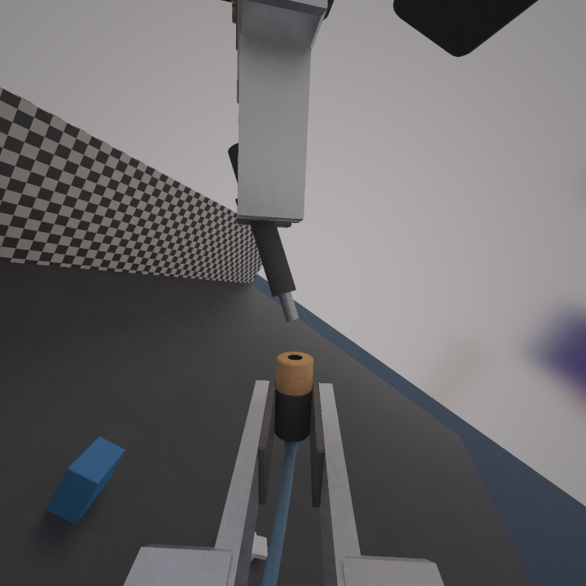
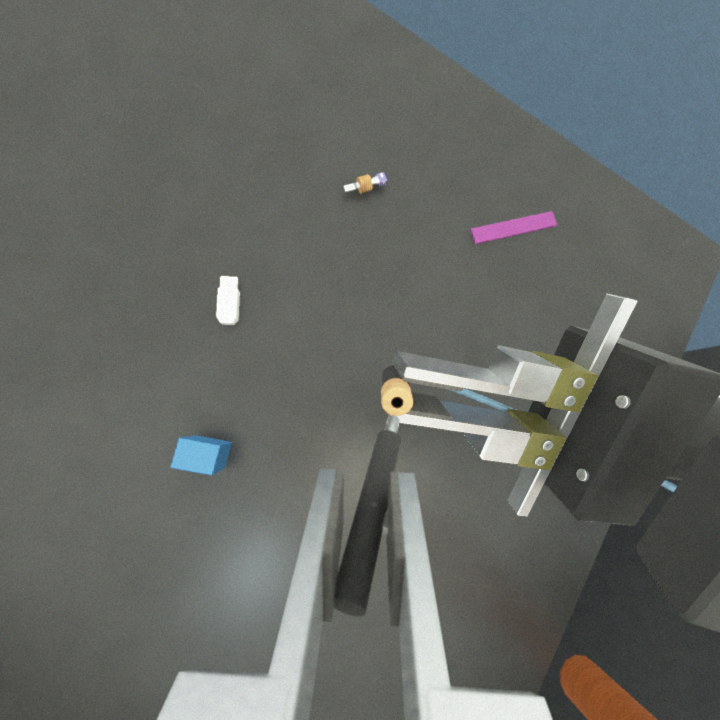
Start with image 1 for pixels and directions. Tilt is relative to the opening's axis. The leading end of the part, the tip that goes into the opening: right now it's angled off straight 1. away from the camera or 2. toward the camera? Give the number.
2

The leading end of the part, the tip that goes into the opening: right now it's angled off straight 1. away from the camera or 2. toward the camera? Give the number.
2

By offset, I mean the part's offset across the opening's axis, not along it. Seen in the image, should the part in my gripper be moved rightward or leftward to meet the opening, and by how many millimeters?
Rightward, 1 mm

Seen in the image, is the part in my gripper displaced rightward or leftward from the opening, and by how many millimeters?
Leftward, 1 mm

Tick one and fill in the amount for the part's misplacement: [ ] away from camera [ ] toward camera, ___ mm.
Away from camera, 2 mm

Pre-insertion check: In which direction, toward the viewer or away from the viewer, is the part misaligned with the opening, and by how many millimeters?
Away from the viewer, 2 mm

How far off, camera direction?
2 mm too far from the camera.

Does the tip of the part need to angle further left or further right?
Further left
